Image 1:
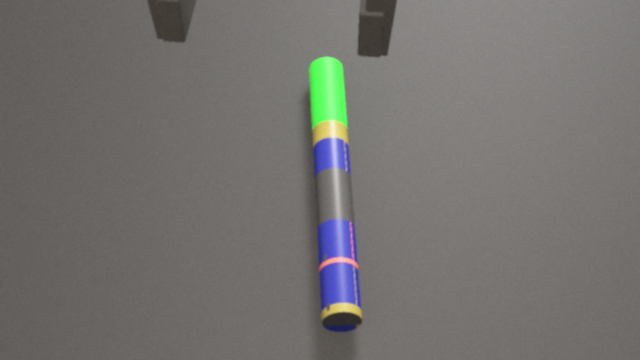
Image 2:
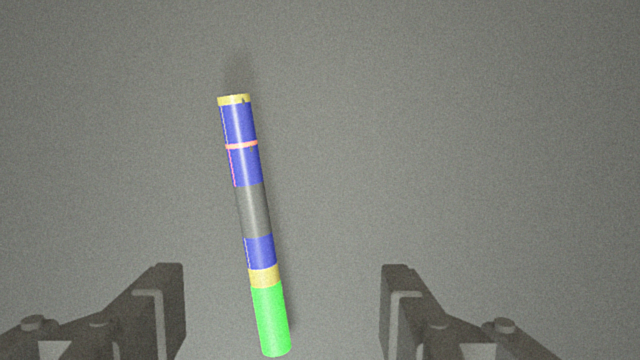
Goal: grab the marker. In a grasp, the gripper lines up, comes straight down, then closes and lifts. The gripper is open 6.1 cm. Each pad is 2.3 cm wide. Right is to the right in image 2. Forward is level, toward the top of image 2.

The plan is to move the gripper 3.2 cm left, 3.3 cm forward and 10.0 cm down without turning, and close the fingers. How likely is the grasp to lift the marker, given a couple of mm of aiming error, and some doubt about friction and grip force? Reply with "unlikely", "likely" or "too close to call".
likely

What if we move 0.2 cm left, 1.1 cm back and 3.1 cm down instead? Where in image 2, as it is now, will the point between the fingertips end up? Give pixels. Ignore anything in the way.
(283, 290)

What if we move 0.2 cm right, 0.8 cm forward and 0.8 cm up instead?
(285, 288)

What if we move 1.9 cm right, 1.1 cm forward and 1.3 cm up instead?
(346, 285)

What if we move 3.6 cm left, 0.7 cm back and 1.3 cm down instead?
(182, 303)

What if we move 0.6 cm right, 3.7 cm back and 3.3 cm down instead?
(304, 349)
